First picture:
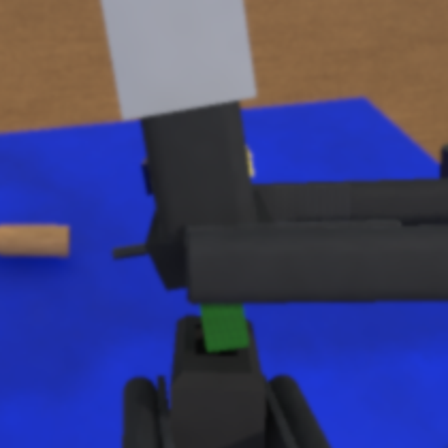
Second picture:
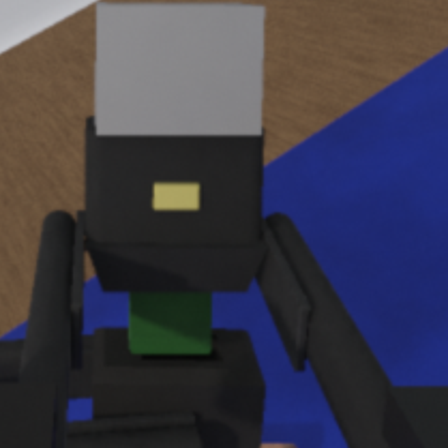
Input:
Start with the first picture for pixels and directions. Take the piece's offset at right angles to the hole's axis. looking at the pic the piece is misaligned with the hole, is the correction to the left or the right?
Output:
to the left

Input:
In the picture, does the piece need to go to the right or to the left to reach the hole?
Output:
It needs to go to the left.

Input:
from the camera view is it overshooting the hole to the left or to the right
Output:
to the right

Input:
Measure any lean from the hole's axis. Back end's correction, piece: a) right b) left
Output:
a

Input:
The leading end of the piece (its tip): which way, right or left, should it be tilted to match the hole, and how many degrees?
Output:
Left, 9°

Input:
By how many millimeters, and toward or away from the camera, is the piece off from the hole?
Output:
3 mm toward the camera.

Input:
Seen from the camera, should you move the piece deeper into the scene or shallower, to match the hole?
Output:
Deeper

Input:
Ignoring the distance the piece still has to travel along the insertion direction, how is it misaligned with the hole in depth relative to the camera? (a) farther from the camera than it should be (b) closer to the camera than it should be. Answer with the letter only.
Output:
b
